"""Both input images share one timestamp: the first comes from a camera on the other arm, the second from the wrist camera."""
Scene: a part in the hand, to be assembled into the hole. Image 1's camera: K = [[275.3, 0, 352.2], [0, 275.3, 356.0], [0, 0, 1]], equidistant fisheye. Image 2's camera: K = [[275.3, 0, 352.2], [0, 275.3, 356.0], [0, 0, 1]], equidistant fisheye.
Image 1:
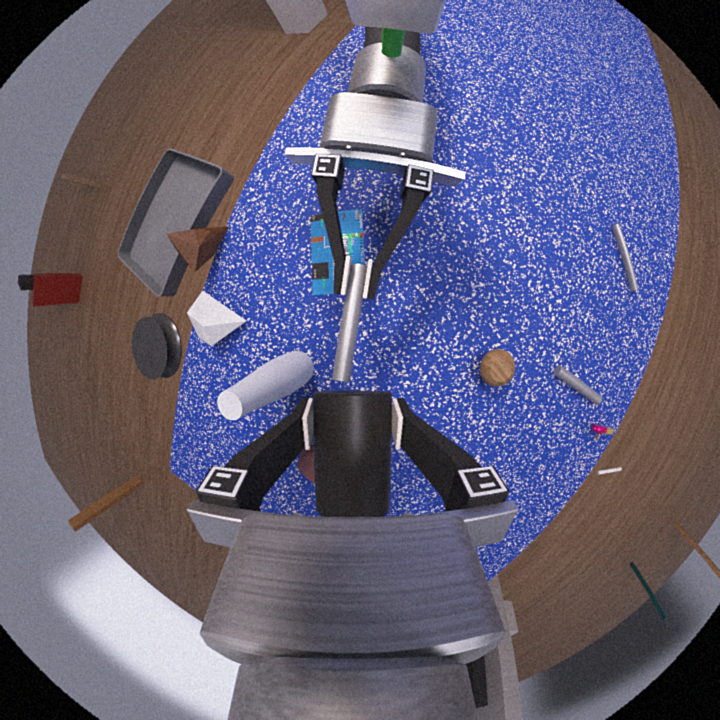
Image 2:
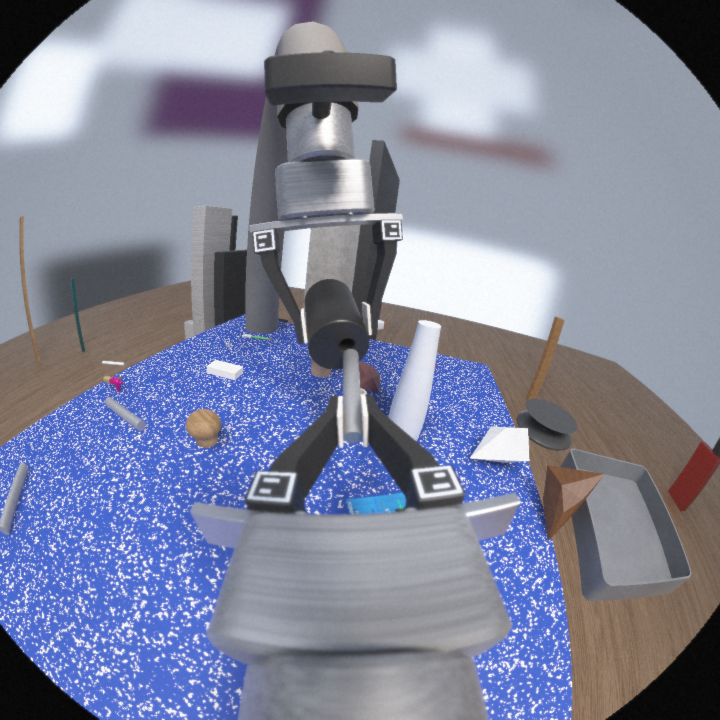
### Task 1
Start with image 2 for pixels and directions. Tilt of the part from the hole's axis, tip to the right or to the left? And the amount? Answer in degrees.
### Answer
Right, 9°
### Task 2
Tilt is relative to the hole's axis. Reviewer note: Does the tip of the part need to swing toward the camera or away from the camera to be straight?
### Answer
The tip needs to swing 3° toward the camera.
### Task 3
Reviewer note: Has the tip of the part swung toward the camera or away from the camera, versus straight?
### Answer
The tip has swung 3° away from the camera.
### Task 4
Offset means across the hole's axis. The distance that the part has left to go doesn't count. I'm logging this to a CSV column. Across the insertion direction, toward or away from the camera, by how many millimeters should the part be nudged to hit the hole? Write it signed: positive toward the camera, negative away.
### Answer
3.9
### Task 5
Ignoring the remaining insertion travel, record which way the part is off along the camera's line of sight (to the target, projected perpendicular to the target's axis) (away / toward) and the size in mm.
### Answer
Away, 3.9 mm
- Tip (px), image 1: (340, 380)
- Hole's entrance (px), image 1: (342, 392)
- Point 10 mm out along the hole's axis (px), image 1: (342, 376)
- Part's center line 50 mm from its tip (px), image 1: (352, 305)
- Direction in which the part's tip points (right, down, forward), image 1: [-0.16, 0.99, -0.06]
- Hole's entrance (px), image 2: (347, 345)
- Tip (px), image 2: (350, 354)
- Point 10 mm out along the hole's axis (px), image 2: (349, 353)
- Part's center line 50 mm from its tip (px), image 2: (352, 402)
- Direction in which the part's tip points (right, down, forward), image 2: [-0.02, -0.62, 0.78]
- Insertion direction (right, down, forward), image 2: [-0.18, -0.63, 0.76]
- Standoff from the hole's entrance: 7.4 mm
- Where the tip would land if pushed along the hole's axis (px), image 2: (349, 349)
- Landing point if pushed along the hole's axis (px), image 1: (340, 391)
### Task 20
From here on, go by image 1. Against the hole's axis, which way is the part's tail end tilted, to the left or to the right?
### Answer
Right
